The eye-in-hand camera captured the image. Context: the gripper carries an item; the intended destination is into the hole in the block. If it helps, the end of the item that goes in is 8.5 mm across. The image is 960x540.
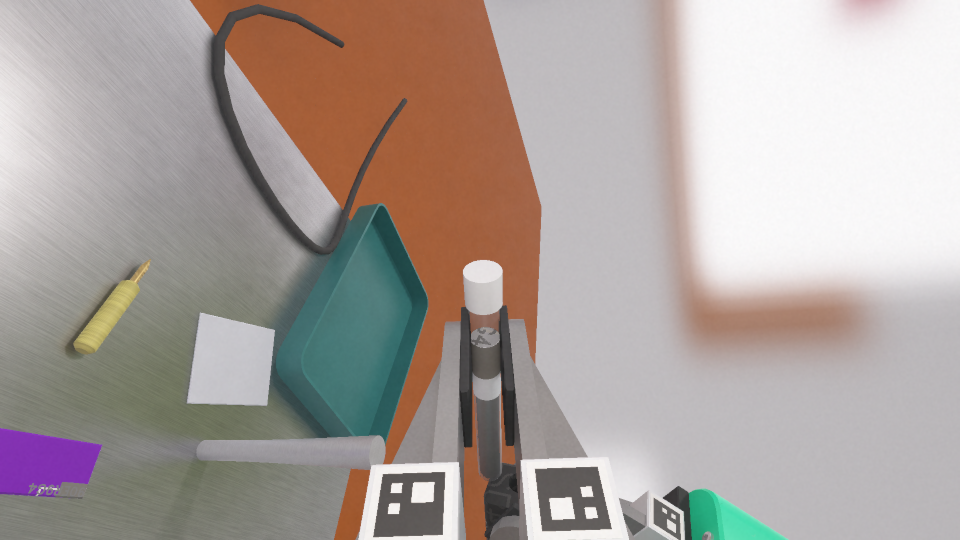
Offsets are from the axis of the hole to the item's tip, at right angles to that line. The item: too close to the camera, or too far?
Too far
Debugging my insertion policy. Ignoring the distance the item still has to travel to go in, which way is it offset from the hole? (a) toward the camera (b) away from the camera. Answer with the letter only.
b
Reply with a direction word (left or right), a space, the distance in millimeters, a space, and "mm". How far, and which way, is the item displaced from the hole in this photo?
left 11 mm
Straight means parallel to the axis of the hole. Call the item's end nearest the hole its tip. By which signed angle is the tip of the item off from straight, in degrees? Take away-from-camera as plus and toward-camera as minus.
+10°
